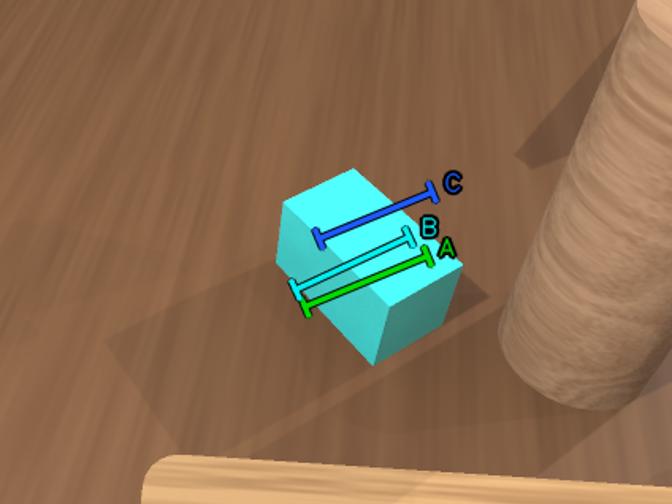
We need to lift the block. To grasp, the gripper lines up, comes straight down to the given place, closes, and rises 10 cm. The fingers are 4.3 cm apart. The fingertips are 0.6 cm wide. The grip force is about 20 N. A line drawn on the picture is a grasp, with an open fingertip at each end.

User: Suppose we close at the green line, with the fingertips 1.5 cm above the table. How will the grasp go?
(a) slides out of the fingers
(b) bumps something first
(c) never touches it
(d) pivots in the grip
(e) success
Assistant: e
